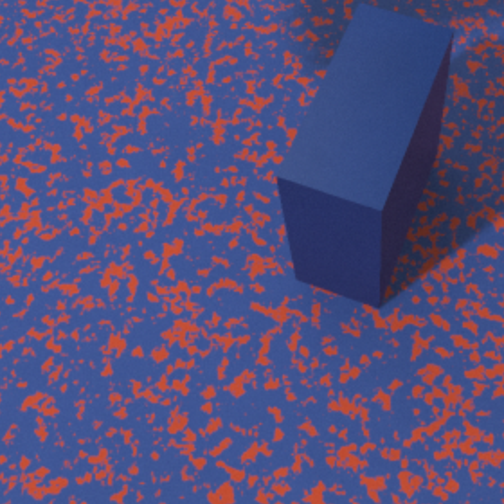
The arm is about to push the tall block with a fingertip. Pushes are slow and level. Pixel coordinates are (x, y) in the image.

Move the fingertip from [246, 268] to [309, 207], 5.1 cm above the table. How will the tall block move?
It slides along with almost no turn.
